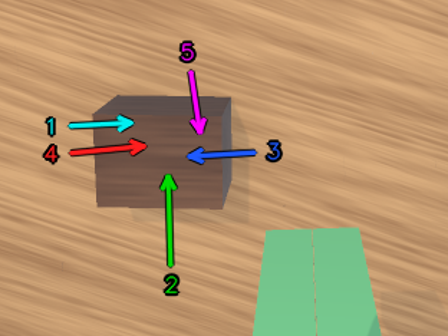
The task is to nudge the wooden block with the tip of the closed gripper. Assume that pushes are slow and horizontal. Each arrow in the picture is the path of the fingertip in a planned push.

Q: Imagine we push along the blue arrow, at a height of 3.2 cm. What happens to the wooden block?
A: It slides along with almost no turn.
